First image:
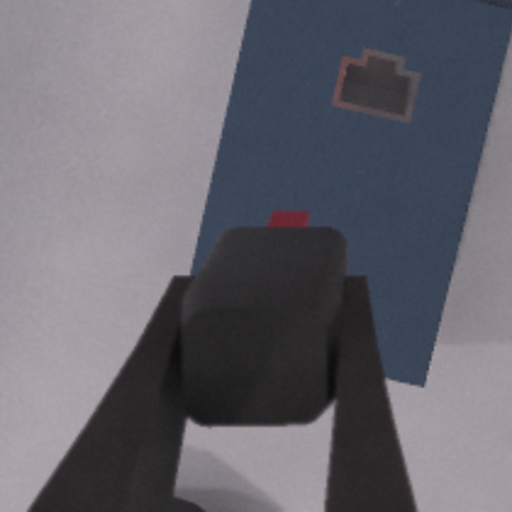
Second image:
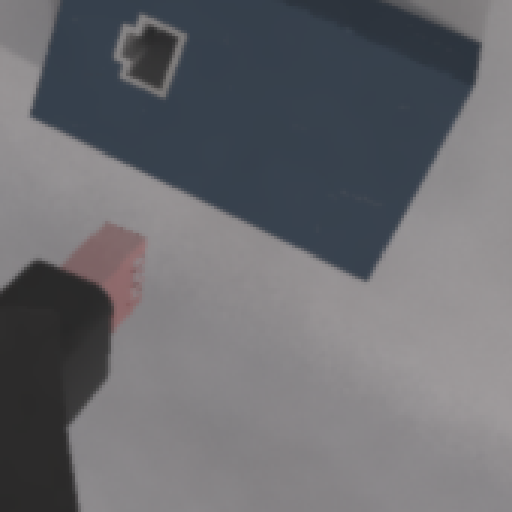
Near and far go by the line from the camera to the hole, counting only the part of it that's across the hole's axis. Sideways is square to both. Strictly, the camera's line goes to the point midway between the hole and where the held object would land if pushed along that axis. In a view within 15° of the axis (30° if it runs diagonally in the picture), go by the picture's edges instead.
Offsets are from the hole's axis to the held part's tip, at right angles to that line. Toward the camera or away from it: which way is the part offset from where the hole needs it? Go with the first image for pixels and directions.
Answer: Away

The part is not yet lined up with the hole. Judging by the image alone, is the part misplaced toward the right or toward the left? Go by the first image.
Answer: Toward the left

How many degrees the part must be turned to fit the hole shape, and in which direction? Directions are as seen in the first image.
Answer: 13° clockwise

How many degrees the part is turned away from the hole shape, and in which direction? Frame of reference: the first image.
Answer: 13° counterclockwise

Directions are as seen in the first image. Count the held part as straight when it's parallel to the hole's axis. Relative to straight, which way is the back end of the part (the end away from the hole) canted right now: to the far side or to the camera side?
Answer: Camera side
